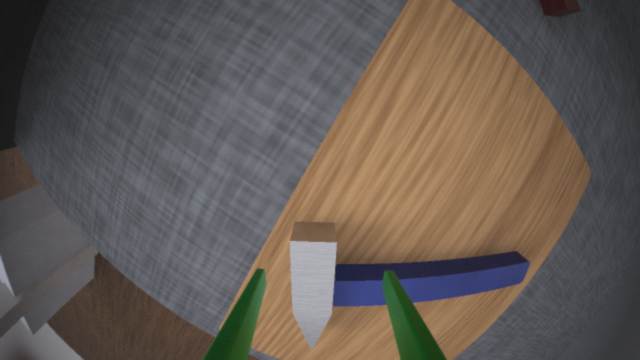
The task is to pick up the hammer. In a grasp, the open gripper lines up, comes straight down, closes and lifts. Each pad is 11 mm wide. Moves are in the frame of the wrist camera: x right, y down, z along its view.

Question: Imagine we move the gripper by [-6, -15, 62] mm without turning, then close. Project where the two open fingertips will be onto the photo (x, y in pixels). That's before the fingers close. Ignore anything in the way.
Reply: [276, 222] and [353, 223]

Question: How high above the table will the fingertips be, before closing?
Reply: 8 mm

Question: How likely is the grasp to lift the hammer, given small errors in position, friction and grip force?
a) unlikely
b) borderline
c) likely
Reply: b

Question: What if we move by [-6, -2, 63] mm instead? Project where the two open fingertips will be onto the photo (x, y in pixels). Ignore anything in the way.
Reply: [275, 240] and [352, 242]

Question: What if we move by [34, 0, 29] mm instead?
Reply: [336, 258] and [425, 255]

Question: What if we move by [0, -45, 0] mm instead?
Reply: [262, 177] and [386, 179]

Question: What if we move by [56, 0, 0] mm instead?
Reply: [388, 275] and [482, 266]

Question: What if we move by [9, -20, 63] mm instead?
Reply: [297, 214] and [374, 215]

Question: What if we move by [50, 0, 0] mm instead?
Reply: [375, 276] and [473, 267]

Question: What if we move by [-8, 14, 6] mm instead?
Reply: [254, 297] and [363, 301]
